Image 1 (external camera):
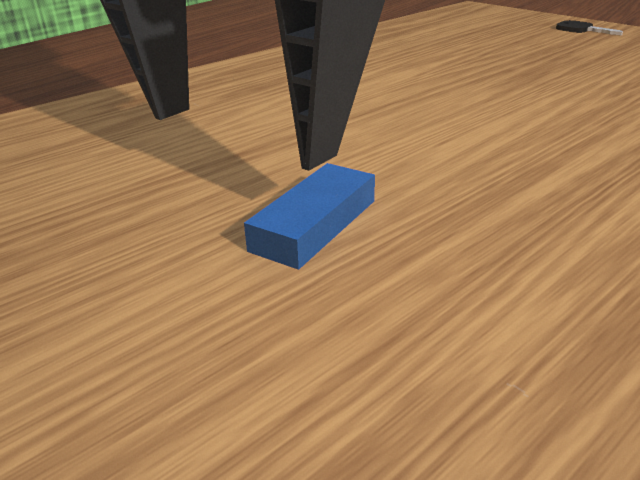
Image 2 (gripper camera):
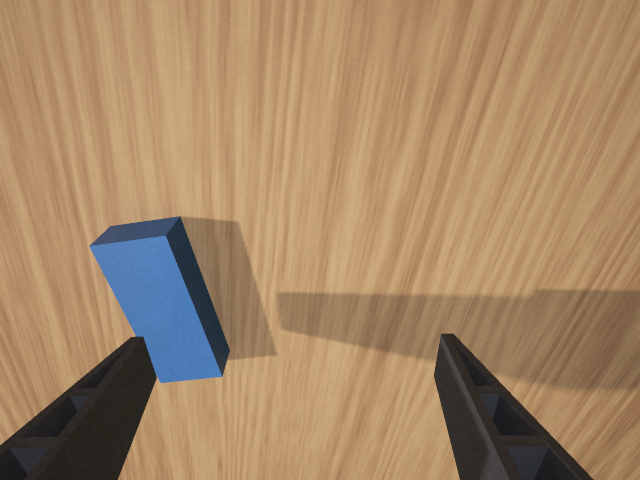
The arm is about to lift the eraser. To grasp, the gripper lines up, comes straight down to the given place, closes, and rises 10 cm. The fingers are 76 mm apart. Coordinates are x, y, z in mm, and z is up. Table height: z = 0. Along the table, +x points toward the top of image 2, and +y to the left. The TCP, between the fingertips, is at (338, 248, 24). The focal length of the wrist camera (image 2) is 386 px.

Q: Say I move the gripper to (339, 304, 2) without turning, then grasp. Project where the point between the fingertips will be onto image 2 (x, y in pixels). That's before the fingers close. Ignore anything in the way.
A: (119, 299)

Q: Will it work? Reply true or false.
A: true
